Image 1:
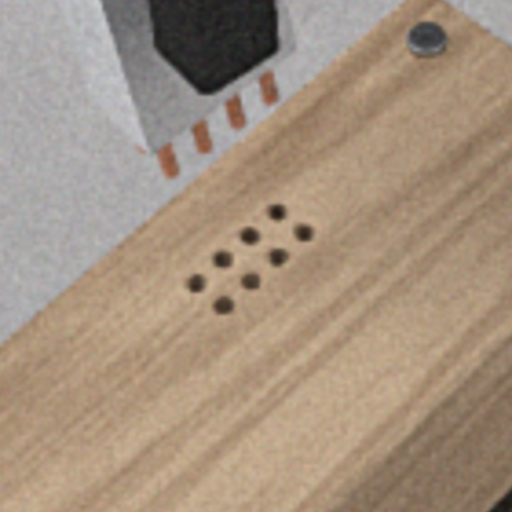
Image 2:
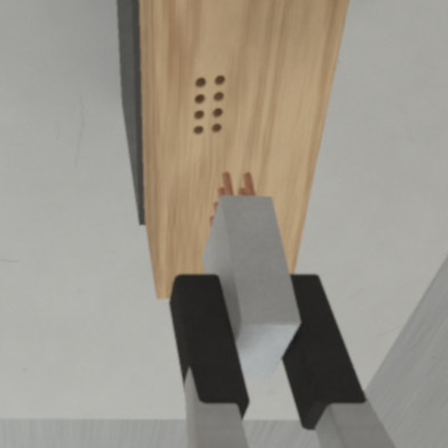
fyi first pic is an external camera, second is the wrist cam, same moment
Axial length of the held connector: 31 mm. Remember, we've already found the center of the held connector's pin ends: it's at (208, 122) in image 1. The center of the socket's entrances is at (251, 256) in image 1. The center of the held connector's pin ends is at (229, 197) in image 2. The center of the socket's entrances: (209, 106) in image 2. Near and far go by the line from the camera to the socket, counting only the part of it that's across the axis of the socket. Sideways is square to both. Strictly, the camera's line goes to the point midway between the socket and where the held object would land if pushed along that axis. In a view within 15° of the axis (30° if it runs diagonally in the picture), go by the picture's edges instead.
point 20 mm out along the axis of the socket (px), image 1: (239, 124)
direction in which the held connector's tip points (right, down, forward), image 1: [0.07, 0.56, 0.83]
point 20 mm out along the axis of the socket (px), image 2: (228, 170)
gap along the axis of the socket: 23 mm
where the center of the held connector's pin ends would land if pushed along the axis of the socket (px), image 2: (207, 120)
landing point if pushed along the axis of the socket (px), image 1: (225, 278)
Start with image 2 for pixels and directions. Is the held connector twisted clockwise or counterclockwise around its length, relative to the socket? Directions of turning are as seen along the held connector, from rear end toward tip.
clockwise
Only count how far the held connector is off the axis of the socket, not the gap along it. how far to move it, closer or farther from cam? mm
closer, 3 mm
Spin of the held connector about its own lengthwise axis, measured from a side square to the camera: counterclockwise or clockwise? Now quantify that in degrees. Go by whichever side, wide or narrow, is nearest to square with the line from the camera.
clockwise, 19°
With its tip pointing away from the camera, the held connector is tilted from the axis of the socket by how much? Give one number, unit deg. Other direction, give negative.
-4
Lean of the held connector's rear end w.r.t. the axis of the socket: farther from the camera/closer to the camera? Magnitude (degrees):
farther, 4°
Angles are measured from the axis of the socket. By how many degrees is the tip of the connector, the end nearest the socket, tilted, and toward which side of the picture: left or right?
4° to the right
